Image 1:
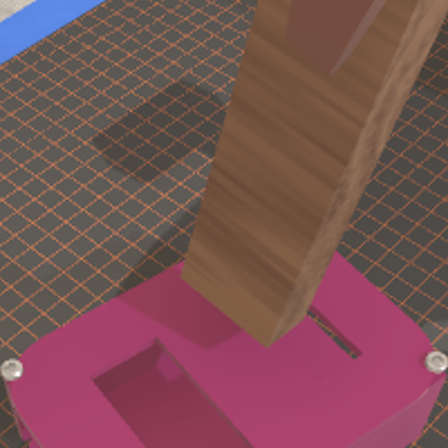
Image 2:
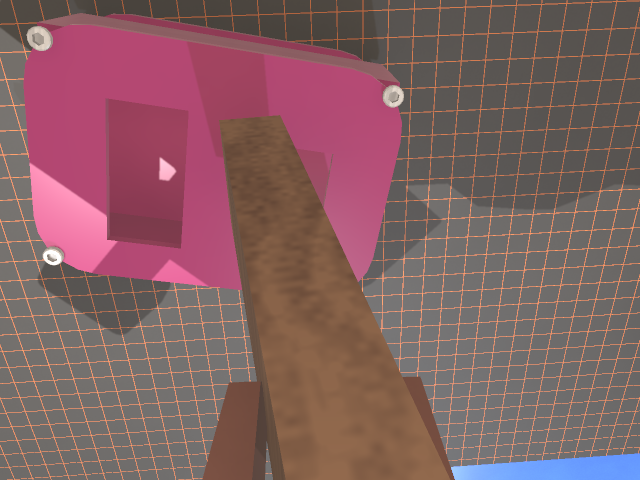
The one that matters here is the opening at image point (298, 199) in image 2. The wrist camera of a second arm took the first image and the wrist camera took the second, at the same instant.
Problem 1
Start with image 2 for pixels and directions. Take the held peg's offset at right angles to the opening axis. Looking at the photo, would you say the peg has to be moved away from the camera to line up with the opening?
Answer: Yes
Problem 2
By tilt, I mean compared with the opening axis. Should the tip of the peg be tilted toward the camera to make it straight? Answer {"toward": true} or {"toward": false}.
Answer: {"toward": false}
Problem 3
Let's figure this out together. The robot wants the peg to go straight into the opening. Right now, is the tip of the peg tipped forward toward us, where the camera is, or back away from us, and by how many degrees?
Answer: Forward toward us, 5 degrees.
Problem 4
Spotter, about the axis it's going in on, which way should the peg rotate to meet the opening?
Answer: Clockwise
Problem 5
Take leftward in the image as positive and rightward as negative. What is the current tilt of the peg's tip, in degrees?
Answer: 10°
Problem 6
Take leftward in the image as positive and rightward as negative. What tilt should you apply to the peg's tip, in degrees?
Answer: -10°
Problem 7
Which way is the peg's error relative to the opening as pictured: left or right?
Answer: Left
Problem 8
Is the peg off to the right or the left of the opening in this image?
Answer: The left
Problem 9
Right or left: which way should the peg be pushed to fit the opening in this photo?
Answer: It should be pushed to the right.
